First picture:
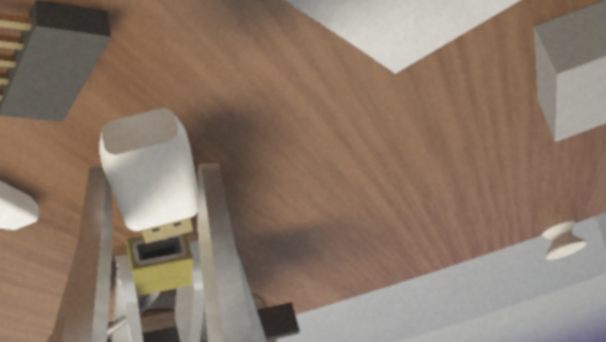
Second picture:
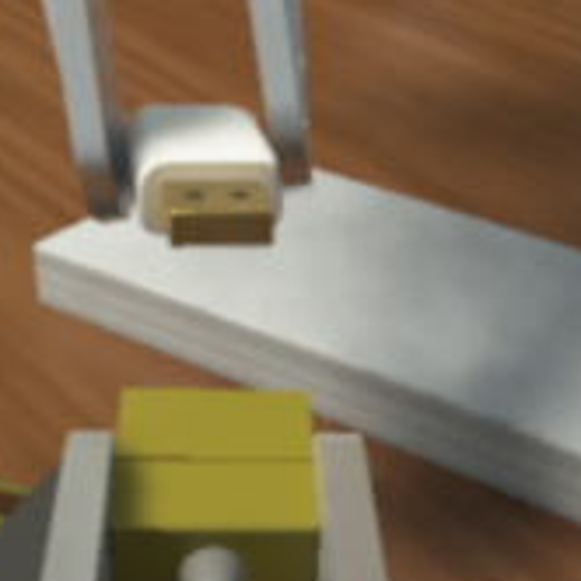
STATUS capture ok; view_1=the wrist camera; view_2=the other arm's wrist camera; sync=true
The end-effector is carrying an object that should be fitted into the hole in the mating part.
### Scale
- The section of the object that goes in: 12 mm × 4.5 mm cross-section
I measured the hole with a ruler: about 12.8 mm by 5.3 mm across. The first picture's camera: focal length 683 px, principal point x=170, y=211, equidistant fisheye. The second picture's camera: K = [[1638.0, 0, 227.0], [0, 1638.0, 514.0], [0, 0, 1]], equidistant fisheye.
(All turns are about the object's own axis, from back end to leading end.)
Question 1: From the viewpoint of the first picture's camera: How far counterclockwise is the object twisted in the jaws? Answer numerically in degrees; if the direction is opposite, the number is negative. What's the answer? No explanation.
11

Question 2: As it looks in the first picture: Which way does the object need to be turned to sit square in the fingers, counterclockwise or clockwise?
clockwise

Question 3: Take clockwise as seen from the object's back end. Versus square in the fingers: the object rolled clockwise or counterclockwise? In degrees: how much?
counterclockwise, 11°

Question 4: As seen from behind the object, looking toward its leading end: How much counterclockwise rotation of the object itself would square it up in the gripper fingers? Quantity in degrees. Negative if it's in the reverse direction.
-11
